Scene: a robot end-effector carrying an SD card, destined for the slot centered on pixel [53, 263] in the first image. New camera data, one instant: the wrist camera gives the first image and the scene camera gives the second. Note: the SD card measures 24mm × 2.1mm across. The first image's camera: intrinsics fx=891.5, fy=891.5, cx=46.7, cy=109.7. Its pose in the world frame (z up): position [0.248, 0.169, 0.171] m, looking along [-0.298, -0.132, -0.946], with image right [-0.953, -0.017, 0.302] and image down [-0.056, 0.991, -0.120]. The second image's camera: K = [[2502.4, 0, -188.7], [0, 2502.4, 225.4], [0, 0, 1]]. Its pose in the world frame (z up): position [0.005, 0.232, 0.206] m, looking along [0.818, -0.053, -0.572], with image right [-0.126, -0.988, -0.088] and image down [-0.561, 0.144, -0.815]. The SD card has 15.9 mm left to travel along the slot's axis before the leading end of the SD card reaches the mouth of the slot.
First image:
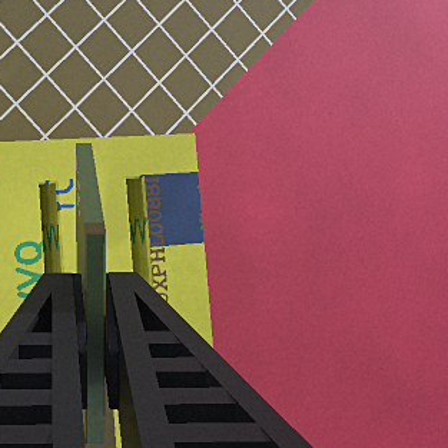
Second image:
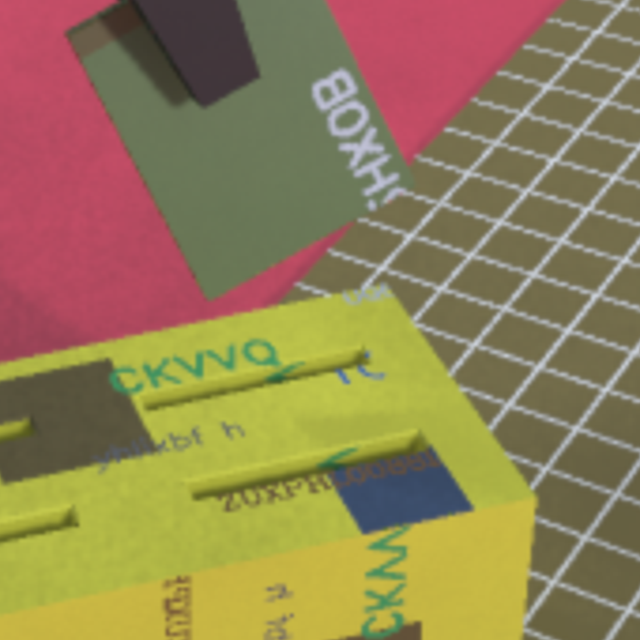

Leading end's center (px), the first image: x=83, y=226
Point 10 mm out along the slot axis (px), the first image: x=74, y=266
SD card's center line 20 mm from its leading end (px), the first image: x=90, y=290
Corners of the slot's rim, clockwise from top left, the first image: x=39, y=184, x=56, y=183, x=67, y=344, x=50, y=346
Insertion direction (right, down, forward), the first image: [-0.30, 0.12, 0.95]
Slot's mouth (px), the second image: x=254, y=377
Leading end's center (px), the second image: x=310, y=241
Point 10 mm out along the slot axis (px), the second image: x=256, y=301
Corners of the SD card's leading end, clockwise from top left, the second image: x=204, y=296, x=410, y=180, x=417, y=186, x=209, y=303
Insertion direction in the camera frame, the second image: [0.09, 0.82, 0.57]
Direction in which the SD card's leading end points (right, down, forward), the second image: [0.48, 0.82, 0.30]
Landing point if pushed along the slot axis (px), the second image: x=306, y=364
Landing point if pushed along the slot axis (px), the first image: x=48, y=226
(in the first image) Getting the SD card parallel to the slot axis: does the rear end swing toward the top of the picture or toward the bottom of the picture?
Up
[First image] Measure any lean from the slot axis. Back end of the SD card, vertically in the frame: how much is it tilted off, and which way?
23°, down
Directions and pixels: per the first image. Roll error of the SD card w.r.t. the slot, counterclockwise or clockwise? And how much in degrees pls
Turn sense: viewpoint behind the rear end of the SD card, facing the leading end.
0°
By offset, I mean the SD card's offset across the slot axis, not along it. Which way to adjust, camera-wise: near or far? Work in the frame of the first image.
Far.
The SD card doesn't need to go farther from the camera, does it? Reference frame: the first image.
Yes, it does.
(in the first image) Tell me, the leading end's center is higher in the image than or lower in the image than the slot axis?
Higher
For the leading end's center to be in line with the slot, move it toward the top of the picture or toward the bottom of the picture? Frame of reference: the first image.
Down
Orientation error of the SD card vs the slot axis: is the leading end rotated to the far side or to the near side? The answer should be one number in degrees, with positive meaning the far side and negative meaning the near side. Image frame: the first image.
16
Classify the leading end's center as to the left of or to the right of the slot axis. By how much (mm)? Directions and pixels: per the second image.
5.3 mm right
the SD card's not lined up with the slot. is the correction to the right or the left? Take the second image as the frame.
to the left
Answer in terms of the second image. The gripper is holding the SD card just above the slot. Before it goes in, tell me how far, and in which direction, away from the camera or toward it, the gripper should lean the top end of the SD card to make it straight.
10 degrees, toward the camera
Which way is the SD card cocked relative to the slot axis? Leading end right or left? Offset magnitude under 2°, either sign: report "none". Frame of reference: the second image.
Right
